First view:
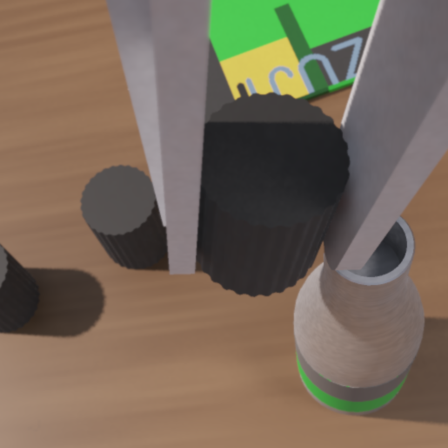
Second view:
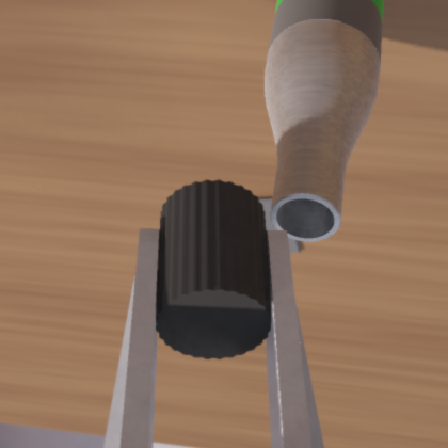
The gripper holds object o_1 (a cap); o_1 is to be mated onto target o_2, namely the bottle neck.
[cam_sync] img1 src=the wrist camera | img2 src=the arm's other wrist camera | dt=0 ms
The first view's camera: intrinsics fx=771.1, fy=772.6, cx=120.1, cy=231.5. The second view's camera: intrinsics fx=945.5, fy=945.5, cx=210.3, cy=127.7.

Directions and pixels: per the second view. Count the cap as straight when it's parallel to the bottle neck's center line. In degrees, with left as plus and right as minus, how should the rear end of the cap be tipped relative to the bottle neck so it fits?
+9.3°
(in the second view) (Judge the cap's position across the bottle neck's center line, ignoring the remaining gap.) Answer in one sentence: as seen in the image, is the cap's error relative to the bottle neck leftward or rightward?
Its error is leftward.
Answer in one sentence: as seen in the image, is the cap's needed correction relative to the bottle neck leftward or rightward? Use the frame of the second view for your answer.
Its needed correction is rightward.
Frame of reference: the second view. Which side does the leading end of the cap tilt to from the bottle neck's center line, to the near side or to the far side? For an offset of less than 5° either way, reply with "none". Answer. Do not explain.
none
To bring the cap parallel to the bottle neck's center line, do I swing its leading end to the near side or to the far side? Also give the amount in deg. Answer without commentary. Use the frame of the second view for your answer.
Near side, 1.5°
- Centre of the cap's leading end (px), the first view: (254, 237)
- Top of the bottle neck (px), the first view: (369, 243)
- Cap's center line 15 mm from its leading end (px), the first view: (266, 178)
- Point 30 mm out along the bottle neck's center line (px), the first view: (389, 112)
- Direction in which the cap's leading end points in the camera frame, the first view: [0.07, 0.41, 0.91]
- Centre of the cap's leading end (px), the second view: (212, 216)
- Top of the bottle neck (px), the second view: (305, 219)
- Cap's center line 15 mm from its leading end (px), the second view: (213, 298)
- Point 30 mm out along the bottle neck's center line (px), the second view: (284, 397)
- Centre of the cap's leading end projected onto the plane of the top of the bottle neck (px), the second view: (215, 202)
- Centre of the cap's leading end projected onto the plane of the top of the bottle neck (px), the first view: (255, 245)
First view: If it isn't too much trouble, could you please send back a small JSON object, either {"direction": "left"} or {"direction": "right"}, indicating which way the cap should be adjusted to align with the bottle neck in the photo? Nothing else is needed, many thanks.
{"direction": "right"}
